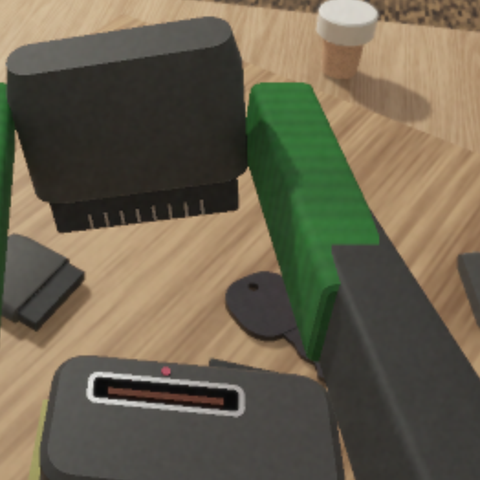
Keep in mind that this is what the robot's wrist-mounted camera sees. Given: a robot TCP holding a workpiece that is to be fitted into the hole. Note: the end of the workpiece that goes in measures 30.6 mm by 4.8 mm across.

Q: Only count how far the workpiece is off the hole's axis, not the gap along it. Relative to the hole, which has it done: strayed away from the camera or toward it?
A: toward
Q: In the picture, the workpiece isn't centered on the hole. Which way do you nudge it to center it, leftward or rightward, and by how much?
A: Rightward, 4 mm
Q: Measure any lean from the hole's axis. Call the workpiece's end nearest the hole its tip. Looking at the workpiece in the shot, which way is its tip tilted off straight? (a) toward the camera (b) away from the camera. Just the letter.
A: b
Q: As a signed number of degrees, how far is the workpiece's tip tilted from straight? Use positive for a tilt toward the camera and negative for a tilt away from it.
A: -5°
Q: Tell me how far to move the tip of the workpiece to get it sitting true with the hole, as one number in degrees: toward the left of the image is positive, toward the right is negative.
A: 7°
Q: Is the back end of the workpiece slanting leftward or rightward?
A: It slants leftward.
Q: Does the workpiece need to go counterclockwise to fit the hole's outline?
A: No
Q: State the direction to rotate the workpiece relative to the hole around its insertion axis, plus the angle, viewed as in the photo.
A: clockwise, 8°
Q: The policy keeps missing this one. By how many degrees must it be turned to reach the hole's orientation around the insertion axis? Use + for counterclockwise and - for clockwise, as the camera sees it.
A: -8°
